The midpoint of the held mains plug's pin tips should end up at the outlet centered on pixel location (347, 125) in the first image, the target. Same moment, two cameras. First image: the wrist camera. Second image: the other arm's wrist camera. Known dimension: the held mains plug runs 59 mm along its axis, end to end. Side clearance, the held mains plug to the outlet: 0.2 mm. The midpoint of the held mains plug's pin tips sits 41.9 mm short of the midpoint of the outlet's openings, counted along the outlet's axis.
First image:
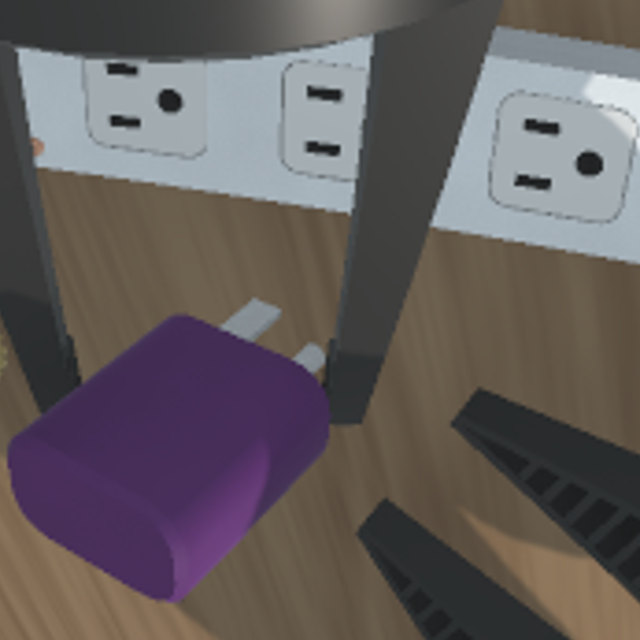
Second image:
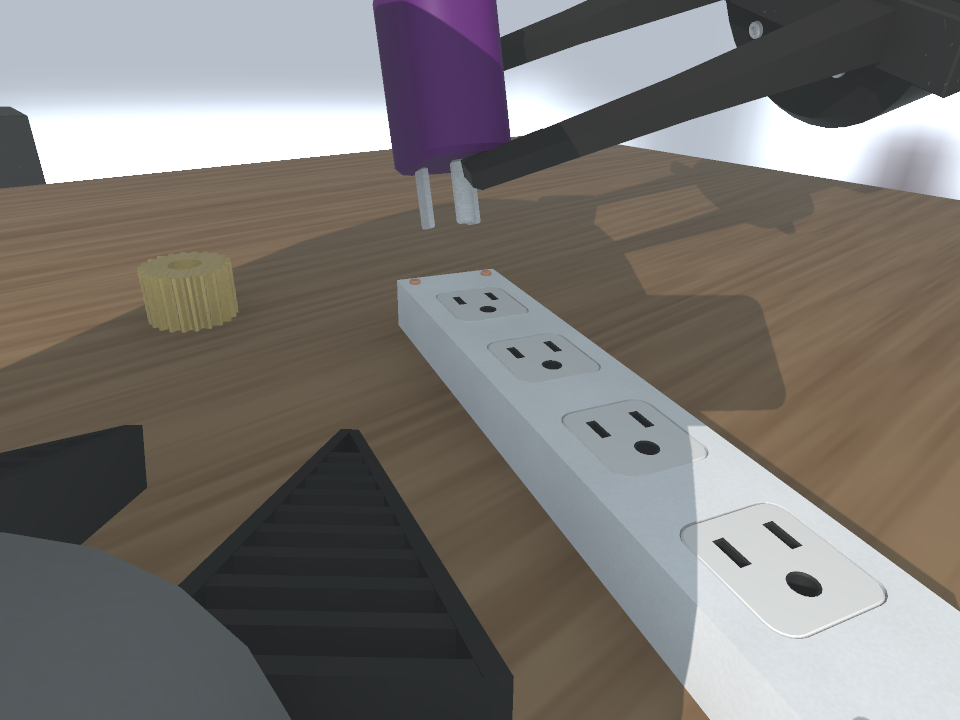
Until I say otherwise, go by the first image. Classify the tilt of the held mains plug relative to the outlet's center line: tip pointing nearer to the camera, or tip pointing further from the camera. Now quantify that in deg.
nearer, 7 degrees
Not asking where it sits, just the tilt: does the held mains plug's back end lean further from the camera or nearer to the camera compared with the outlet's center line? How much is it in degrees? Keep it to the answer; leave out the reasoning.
further, 7 degrees
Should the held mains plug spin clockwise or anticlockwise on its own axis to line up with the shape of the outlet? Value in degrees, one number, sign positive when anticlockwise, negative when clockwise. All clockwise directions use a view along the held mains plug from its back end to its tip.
0
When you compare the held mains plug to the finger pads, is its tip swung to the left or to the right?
right
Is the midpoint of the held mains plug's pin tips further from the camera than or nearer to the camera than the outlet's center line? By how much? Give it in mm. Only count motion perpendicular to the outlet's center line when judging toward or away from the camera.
further, 26.1 mm
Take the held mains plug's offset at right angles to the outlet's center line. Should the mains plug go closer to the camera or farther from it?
Closer
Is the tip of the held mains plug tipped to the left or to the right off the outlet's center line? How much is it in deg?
right, 18 degrees
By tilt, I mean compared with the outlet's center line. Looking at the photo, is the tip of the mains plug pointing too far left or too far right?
It's pointing too far right.
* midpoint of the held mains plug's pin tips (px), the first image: (290, 342)
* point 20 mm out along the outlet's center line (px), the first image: (327, 166)
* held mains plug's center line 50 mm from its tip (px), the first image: (122, 493)
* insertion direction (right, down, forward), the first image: [0.30, -0.56, 0.77]
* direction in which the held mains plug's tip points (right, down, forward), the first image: [0.59, -0.48, 0.65]
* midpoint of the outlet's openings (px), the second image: (542, 356)
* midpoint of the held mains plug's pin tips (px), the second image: (458, 224)
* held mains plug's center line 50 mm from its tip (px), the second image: (433, 16)
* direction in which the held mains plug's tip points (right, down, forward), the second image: [0.12, 0.98, 0.17]
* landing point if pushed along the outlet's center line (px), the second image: (456, 370)
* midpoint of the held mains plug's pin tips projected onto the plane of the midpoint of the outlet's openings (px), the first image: (335, 235)
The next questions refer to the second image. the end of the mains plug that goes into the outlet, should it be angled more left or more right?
left
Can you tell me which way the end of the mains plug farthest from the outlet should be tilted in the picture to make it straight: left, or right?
Right
